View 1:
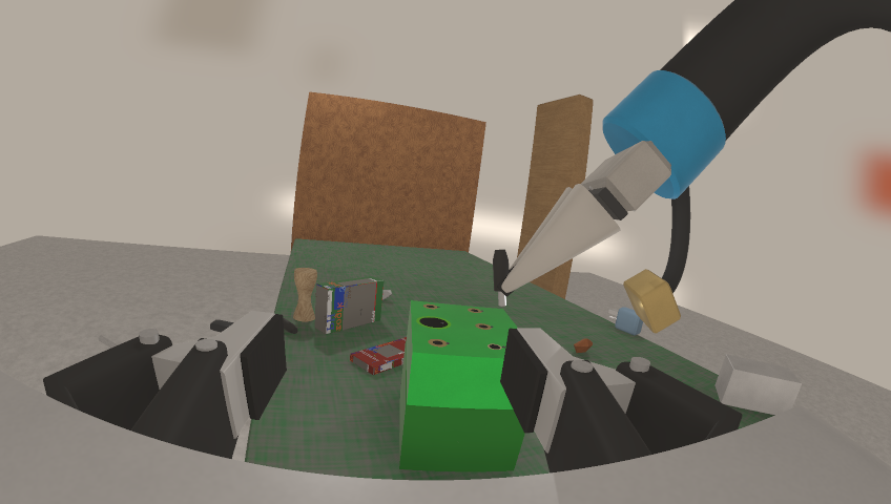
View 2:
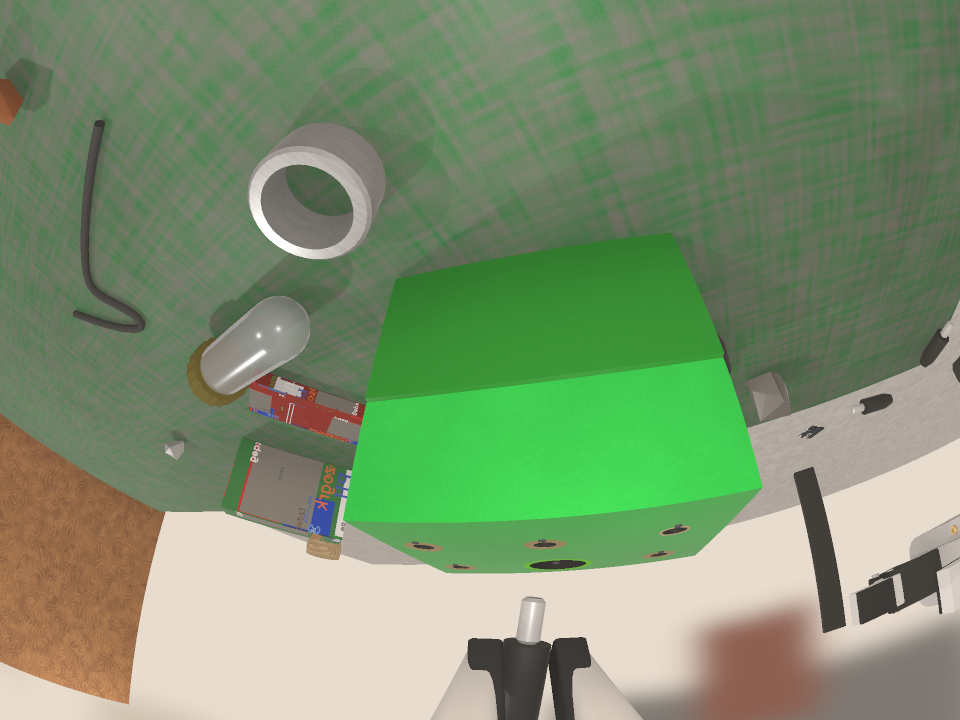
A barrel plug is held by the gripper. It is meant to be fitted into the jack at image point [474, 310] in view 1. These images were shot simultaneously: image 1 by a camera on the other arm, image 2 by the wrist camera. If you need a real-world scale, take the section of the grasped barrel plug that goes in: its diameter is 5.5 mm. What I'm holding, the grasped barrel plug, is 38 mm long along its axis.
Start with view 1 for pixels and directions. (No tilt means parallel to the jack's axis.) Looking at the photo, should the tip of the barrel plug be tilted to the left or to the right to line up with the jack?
To the left.

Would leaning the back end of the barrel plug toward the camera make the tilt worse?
No

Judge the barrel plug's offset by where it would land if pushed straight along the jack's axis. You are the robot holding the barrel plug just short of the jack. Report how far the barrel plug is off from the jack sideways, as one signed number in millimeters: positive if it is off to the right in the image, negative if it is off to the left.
+19.2 mm

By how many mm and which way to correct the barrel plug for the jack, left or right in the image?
19.2 mm left

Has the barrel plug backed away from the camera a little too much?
No

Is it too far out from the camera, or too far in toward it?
Too far in toward the camera, 28.8 mm.

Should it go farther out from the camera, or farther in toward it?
Farther out from the camera, 28.8 mm.
